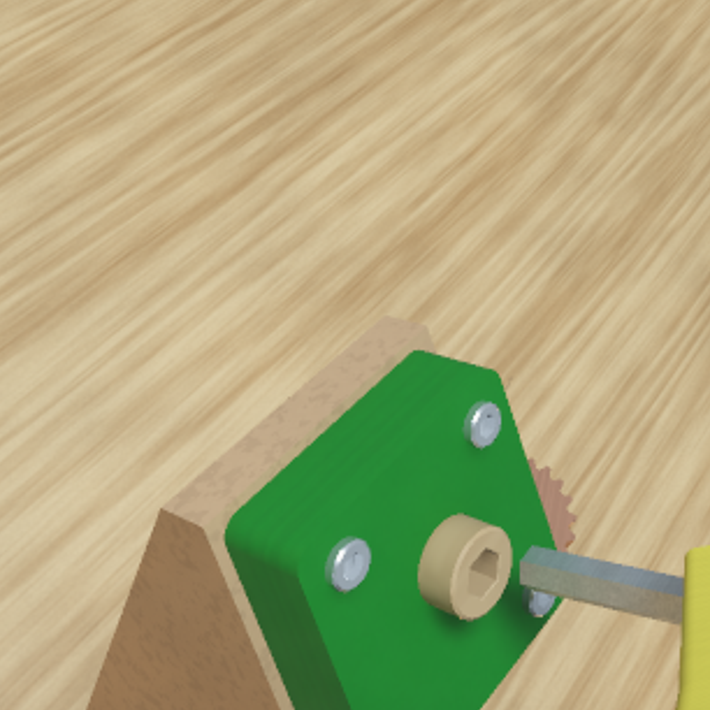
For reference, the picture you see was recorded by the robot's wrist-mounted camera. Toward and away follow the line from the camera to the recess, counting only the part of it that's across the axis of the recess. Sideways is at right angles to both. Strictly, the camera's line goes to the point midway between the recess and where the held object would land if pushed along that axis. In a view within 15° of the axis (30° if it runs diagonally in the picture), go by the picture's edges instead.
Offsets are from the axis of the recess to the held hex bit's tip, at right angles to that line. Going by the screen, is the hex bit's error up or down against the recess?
The error is up on the screen.
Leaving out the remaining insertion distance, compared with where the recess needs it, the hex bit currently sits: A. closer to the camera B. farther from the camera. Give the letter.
B
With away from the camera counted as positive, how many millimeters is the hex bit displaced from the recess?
3.6 mm
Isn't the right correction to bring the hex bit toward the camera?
Yes
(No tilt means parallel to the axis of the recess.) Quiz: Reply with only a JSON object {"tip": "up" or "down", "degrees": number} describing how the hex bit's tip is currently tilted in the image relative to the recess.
{"tip": "down", "degrees": 6}
